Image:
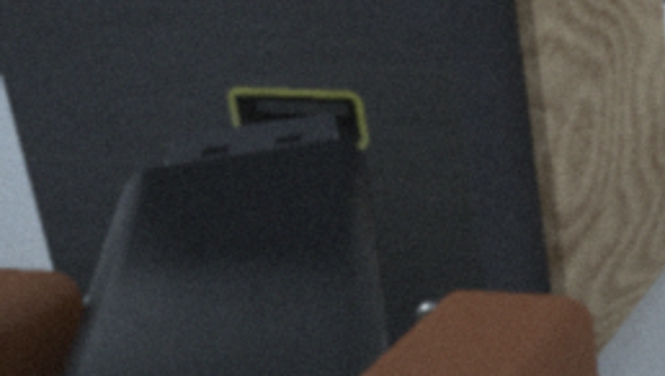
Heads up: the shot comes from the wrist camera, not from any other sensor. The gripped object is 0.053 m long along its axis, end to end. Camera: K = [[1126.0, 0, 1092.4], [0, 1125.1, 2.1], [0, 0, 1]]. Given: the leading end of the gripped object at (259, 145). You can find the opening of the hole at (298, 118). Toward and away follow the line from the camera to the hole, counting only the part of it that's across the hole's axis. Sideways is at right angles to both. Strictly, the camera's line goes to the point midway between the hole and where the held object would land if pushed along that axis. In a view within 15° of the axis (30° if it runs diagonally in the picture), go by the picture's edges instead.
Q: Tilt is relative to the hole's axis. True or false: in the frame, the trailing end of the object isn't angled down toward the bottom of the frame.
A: False
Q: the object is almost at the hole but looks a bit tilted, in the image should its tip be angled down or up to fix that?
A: its tip should be angled down.
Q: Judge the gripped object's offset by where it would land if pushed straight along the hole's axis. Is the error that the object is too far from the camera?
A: No
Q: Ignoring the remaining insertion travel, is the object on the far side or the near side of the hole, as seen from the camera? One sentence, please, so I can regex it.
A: It is on the near side.
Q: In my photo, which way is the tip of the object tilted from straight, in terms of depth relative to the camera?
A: Away from the camera
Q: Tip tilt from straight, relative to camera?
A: 31.3° away from the camera.
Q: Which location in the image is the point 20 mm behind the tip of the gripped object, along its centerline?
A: (250, 236)
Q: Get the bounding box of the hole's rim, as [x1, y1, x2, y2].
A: [233, 92, 363, 144]
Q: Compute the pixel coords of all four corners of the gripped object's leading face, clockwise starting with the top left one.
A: (172, 135), (333, 111), (340, 155), (181, 181)
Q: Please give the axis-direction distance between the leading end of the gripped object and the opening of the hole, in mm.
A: 12.9
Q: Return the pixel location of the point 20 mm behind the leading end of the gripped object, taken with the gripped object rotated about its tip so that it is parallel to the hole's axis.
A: (65, 253)
